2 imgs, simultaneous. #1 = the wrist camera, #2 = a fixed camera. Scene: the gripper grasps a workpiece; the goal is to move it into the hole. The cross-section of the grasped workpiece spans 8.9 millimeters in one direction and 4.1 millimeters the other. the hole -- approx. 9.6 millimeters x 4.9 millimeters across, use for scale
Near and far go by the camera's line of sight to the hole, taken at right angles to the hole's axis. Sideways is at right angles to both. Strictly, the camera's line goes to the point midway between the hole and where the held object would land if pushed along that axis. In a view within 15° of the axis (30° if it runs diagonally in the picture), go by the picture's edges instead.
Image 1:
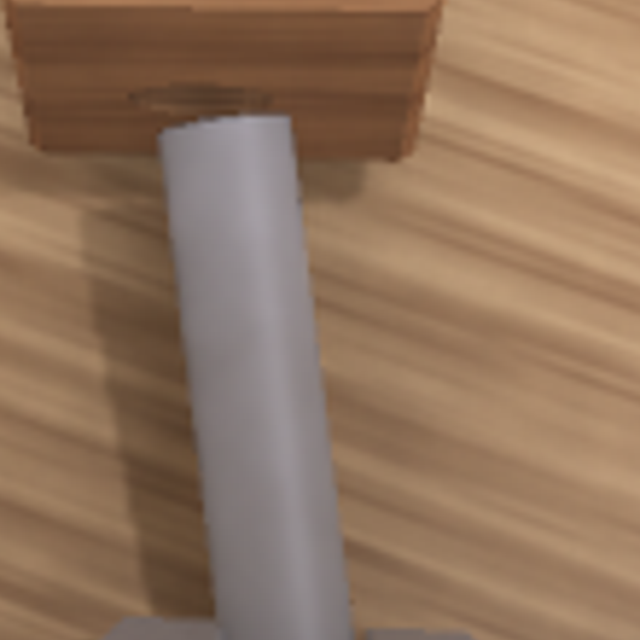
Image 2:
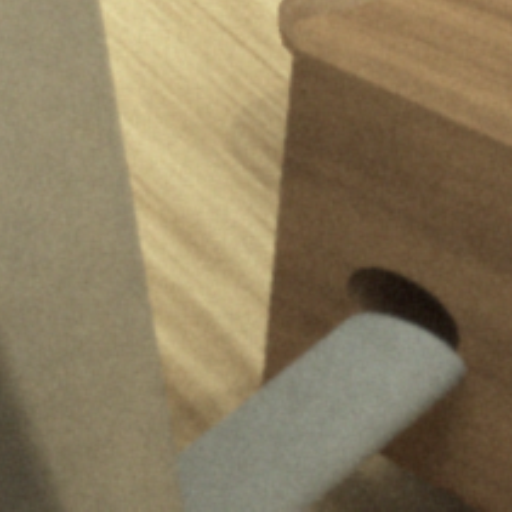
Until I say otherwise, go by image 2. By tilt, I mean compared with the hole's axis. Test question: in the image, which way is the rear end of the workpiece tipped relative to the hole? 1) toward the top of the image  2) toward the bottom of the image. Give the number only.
2
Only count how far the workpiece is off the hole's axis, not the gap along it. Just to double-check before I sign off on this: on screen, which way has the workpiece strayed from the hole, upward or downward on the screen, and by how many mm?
Downward, 2.1 mm
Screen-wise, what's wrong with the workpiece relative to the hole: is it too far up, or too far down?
It's too far down on the screen.
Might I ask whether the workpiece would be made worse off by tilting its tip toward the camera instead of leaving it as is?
No
